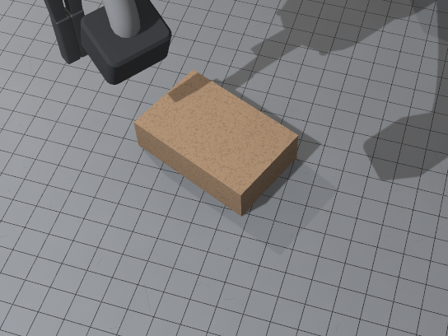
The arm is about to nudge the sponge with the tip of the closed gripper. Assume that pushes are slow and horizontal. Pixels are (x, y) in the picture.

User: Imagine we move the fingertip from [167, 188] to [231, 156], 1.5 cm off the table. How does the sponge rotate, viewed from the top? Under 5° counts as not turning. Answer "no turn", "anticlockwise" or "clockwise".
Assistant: anticlockwise

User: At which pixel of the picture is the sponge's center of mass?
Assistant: [216, 140]

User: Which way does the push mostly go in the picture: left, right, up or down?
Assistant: right
